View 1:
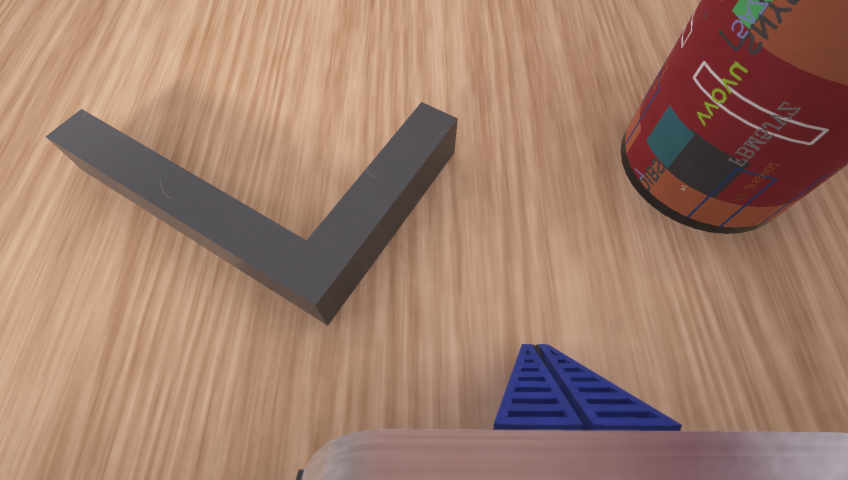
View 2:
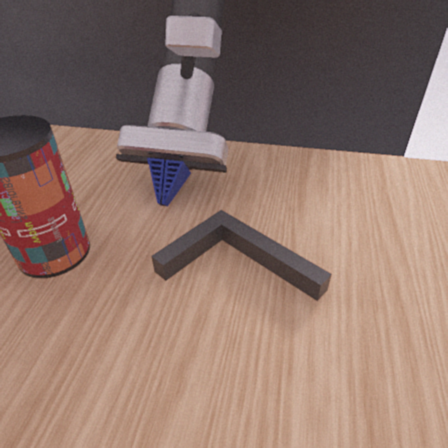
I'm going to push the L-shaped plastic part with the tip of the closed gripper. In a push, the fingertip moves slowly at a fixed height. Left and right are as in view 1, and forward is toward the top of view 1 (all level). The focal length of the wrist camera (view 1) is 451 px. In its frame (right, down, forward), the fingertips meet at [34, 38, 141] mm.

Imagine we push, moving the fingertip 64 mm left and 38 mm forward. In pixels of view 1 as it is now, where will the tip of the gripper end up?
[338, 249]

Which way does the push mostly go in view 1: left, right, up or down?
left

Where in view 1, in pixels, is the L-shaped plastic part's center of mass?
[268, 203]

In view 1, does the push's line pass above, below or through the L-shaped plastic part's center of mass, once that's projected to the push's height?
Through it

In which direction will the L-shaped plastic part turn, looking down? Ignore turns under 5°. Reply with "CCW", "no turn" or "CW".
no turn
